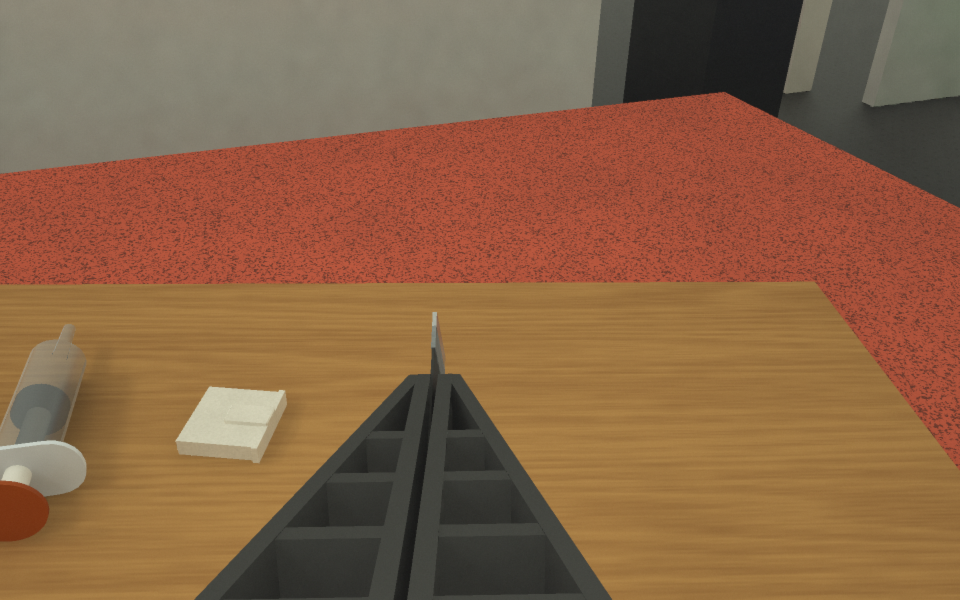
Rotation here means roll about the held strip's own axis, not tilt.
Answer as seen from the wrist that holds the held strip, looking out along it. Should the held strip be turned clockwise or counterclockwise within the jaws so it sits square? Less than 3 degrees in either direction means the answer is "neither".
Clockwise
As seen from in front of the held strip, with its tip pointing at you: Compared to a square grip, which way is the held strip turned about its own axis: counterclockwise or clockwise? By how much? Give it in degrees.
Clockwise, 5 degrees
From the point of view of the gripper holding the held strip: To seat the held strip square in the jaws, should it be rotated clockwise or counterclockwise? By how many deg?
Clockwise, 5 degrees
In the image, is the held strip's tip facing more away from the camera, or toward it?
Away
